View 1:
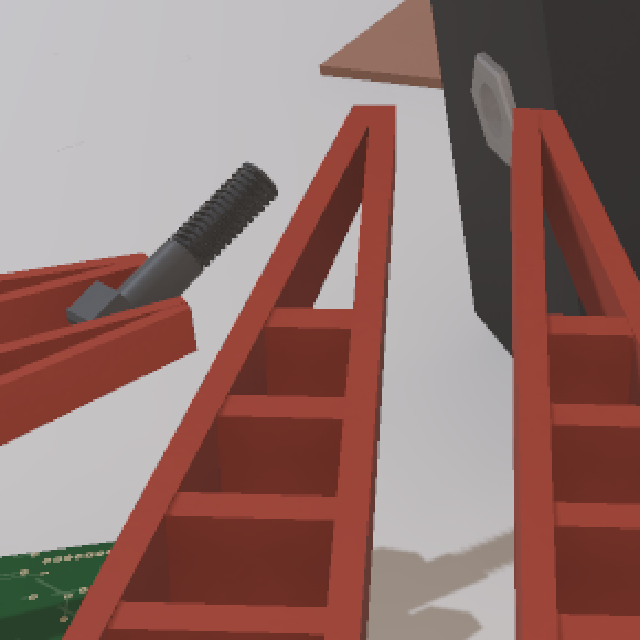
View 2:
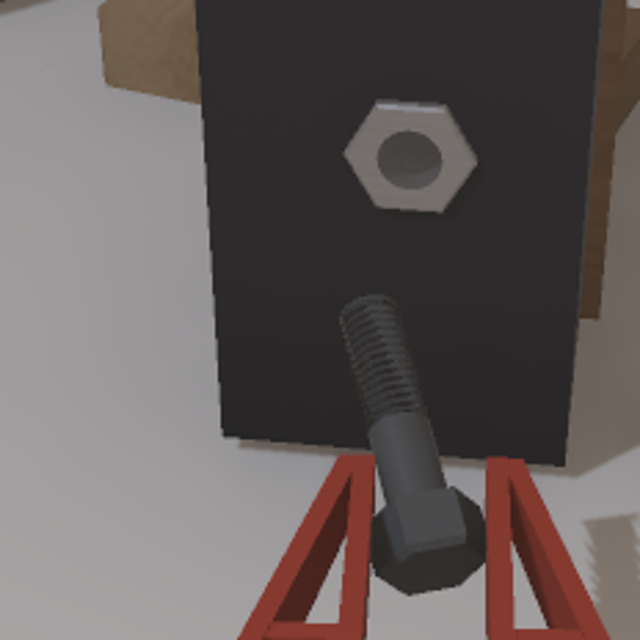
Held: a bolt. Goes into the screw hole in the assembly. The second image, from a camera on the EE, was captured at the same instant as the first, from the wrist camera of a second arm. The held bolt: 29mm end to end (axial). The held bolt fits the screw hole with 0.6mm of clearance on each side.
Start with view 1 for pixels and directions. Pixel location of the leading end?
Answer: (261, 178)
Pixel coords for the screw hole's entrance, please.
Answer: (491, 110)
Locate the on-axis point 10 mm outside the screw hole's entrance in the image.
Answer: (416, 131)
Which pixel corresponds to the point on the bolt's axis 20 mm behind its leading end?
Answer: (147, 293)
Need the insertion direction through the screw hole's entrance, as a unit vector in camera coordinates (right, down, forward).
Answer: [0.93, -0.25, 0.27]
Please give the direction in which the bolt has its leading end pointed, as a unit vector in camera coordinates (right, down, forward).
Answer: [0.64, -0.66, 0.39]
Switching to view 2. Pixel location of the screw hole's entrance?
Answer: (409, 160)
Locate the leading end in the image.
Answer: (368, 312)
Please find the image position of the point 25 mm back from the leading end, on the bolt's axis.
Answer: (426, 534)
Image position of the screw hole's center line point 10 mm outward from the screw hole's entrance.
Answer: (397, 204)
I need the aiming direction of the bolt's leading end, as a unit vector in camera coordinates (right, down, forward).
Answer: [-0.22, -0.83, 0.51]
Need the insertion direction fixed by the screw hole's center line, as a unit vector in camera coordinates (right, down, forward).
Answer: [0.12, -0.58, 0.80]
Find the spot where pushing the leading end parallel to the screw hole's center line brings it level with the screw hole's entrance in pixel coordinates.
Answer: (409, 165)
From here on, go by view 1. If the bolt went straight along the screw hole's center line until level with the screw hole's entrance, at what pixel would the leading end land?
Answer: (491, 114)
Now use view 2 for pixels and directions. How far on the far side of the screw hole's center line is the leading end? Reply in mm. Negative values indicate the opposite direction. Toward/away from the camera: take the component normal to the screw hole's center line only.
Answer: +0.5
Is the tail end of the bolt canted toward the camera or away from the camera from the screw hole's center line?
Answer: away
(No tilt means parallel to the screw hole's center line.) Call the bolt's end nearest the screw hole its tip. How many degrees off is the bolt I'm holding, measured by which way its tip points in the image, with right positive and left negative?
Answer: -24°
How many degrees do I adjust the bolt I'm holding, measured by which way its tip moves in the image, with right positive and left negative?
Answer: 24°
